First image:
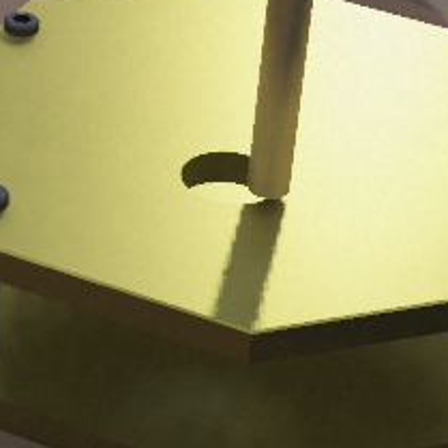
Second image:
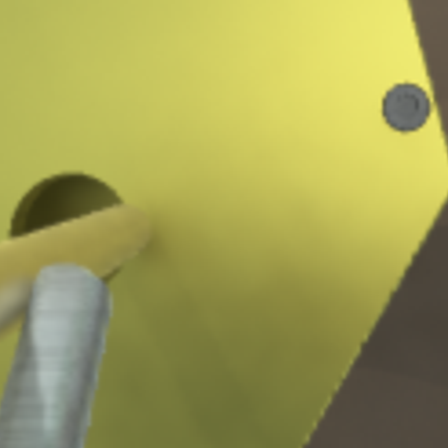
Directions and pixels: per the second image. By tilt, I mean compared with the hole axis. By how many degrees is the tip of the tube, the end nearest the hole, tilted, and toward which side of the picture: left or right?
2° to the left
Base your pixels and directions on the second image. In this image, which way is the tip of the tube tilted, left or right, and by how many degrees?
Left, 2 degrees
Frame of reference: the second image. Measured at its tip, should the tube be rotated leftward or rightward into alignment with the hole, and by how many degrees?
Rightward, 2°
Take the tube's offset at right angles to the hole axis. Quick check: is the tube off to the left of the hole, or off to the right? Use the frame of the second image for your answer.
It's off to the right.
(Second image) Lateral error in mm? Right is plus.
7.6 mm
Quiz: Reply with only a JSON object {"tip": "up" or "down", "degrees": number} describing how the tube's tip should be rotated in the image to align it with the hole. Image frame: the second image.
{"tip": "down", "degrees": 3}
